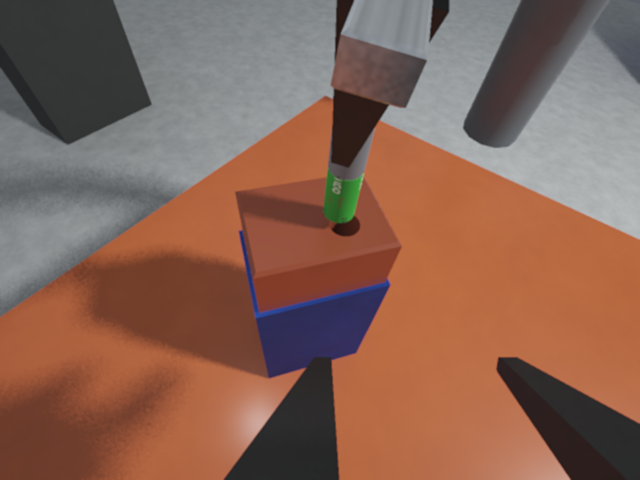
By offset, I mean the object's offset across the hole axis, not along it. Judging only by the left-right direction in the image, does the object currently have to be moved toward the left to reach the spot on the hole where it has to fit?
No
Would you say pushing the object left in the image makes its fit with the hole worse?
Yes
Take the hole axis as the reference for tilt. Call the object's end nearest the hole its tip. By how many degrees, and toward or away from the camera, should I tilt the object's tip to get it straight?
5 degrees, toward the camera.
